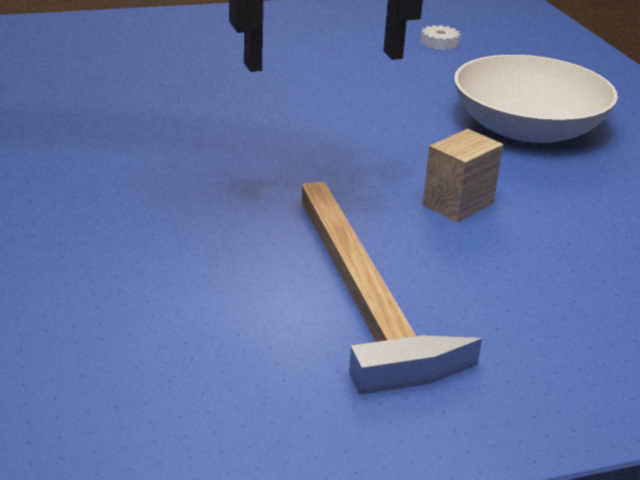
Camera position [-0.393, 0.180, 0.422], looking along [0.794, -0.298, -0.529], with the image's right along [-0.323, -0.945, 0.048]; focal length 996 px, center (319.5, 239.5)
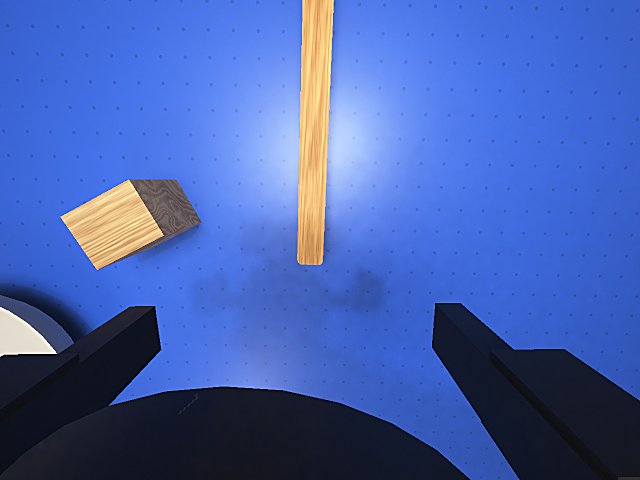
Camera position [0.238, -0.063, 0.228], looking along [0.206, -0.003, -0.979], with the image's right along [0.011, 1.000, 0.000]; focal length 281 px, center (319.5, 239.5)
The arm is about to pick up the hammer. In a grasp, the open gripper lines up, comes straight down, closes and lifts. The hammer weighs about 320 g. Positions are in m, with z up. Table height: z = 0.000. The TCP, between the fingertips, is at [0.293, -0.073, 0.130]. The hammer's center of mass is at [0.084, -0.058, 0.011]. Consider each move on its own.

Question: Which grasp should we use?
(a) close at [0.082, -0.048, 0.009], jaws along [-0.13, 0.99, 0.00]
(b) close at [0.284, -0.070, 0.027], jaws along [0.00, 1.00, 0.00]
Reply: (a)
